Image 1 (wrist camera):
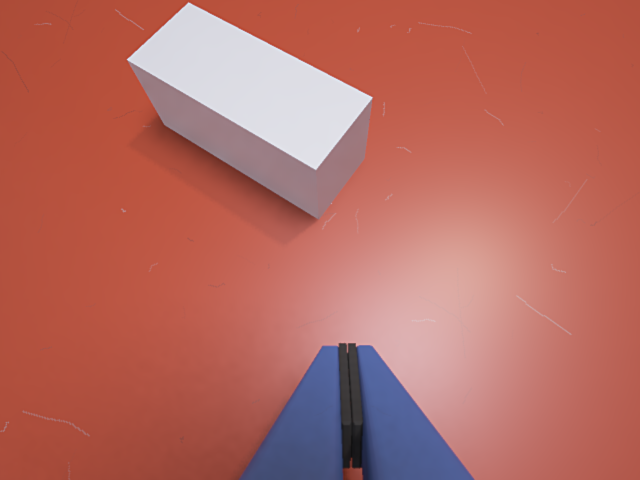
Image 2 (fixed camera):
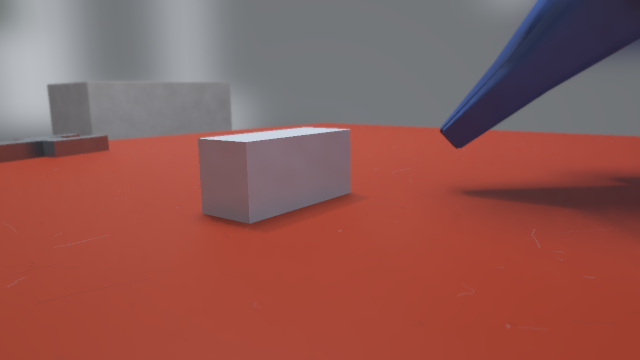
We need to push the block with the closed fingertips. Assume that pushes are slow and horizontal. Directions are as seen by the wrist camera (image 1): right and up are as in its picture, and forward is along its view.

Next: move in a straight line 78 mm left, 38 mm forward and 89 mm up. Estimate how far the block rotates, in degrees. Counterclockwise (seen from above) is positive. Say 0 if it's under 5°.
0

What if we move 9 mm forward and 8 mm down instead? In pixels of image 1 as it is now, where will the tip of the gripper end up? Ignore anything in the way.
(344, 387)

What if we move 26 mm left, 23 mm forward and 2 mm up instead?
(243, 331)
